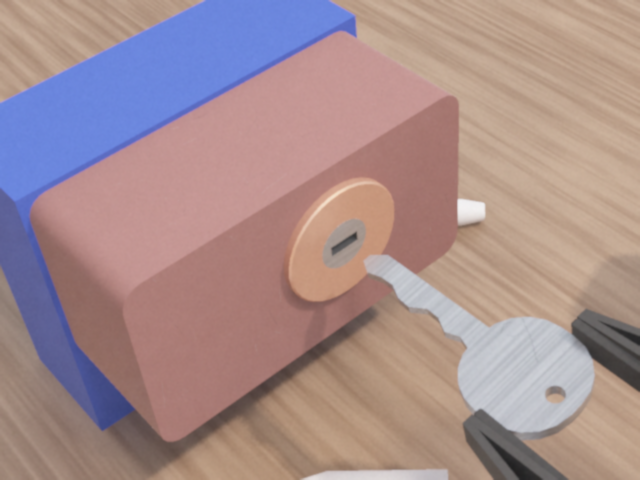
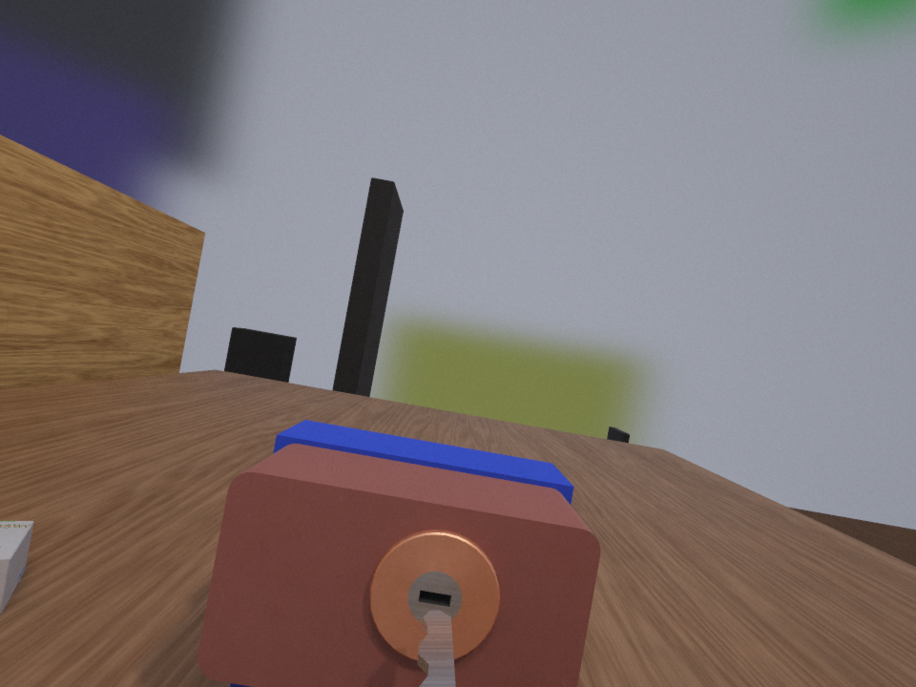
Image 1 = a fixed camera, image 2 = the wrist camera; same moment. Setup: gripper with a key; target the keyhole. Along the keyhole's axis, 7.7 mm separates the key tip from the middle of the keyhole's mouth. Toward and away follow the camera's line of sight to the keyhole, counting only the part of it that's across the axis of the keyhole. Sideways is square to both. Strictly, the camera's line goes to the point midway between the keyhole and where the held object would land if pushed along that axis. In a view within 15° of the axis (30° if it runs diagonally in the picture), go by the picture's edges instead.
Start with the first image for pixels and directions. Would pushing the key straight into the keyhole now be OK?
Not yet. Twist the key 9 degrees clockwise, as seen from its tail end. Then push it straight in.
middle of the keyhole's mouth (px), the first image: (344, 243)
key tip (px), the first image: (367, 260)
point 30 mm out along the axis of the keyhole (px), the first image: (437, 315)
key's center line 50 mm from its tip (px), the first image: (542, 389)
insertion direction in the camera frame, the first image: [-0.64, -0.50, 0.58]
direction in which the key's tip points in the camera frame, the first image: [-0.66, -0.49, 0.57]
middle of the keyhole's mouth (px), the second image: (434, 598)
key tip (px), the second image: (434, 615)
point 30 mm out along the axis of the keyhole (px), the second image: (431, 677)
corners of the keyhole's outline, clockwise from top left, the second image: (420, 590), (451, 595), (449, 606), (418, 601)
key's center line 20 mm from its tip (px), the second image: (435, 670)
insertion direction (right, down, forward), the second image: [-0.03, 0.01, 1.00]
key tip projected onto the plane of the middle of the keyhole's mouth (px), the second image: (435, 598)
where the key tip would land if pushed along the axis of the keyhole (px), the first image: (344, 243)
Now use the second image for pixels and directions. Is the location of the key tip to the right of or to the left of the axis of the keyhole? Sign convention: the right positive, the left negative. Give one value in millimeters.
0.1
